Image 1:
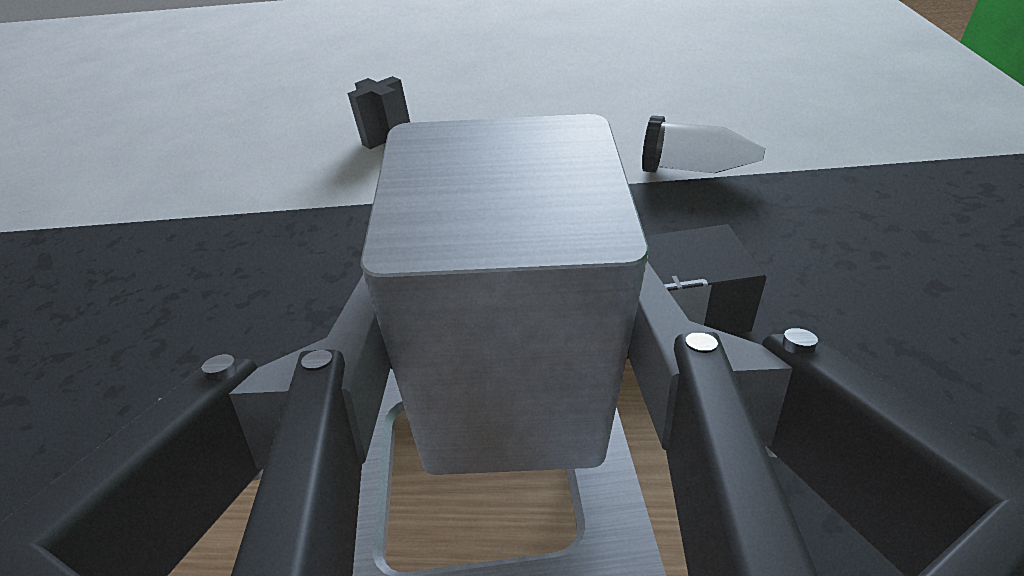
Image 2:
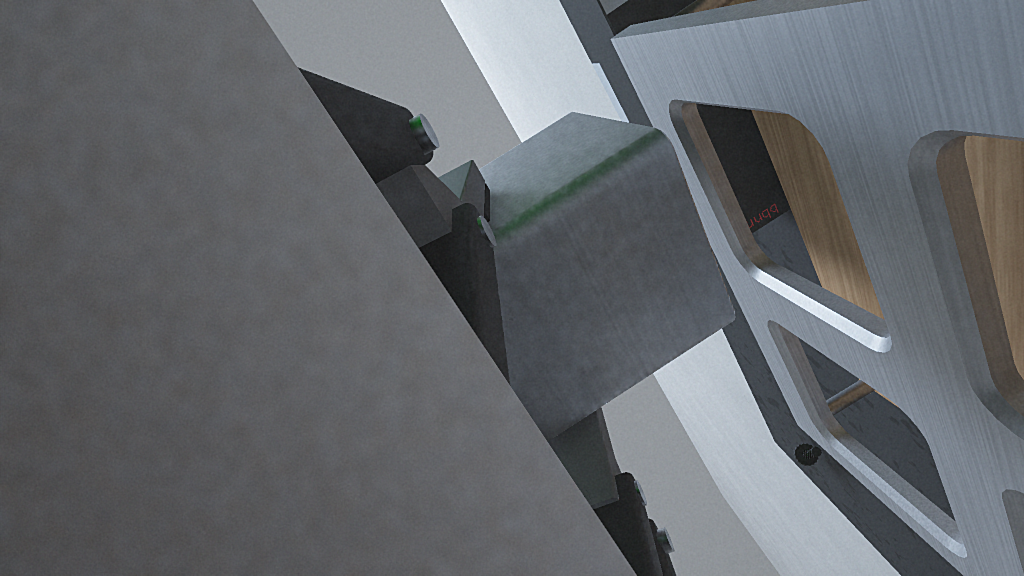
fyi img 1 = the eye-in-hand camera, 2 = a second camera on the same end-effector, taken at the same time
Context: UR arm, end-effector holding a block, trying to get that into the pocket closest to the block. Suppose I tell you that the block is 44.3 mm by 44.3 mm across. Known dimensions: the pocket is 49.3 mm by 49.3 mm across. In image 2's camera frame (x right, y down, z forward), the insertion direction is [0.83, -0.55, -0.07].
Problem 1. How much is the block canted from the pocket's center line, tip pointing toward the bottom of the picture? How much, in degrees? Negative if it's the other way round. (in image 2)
0

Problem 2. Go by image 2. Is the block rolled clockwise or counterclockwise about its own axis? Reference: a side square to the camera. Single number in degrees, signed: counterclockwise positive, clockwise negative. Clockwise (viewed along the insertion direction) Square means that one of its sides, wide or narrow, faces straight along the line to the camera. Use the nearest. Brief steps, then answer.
Across its tip, its midline runs from [609, 117] to [679, 286]
Square to the camera, that would run from [592, 123] to [702, 294]
So it's rolled about 28° clockwise
=> -28

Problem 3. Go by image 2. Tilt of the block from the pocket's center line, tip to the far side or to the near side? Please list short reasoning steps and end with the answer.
If it were straight, the block would be seen about 77° from end-on
It's seen about 71° from end-on
Its back end leans 77 - 71 = 6° to the near side, so its tip points to the far side
=> Far side

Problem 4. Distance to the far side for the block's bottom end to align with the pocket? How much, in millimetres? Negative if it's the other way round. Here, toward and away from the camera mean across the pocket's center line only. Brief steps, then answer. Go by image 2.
Image 2: tip at [647, 208], pocket at [766, 216]
Image 1: tip at [510, 392], pocket at [475, 466]
Let g be the gap along the axis, d the offset away from image 2's camera, and s the offset downward in image 2
s ≈ -15.1 mm
In image 2 it looks 18.1 mm out along the axis: 0.93 g + 0.36 d + 0.02 s = 18.1
In image 1 it looks 15.6 mm out along the axis: 0.53 g + 0.81 d - 0.26 s = 15.6
Solving: g = 19.0 mm, d = 2.0 mm
=> -2.0

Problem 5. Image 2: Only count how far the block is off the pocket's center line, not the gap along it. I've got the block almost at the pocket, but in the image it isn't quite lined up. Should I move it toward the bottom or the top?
bottom

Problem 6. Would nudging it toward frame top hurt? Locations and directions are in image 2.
Yes

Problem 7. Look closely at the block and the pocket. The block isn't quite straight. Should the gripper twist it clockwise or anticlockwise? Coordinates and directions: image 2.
anticlockwise

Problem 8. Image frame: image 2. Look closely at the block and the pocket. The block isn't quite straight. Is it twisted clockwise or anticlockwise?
clockwise
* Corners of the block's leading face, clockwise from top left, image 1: [431, 330], [583, 323], [608, 468], [420, 476]
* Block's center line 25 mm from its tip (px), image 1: [508, 332]
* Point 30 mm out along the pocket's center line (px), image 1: [458, 399]
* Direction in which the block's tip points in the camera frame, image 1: [0.03, 0.69, 0.72]
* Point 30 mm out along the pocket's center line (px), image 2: [644, 294]
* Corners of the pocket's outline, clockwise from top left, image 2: [667, 105], [807, 125], [890, 354], [742, 267]
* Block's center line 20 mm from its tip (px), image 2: [570, 257]
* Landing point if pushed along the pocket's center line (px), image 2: [722, 160]
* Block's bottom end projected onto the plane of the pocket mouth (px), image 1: [516, 433]
